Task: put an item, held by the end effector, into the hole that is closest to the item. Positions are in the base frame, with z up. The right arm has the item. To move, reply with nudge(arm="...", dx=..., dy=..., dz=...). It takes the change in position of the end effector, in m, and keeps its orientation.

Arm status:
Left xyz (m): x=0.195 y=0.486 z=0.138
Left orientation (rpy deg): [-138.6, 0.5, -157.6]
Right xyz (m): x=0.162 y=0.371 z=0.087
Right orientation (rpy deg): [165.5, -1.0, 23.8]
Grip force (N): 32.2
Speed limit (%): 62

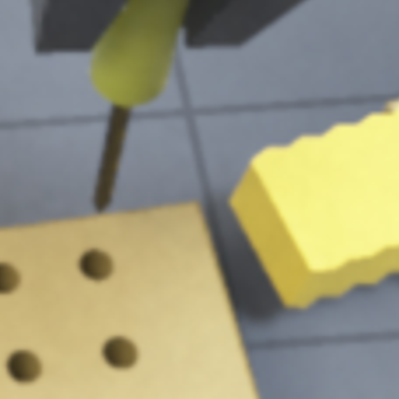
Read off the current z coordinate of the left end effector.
0.138

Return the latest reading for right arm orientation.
[165.5, -1.0, 23.8]
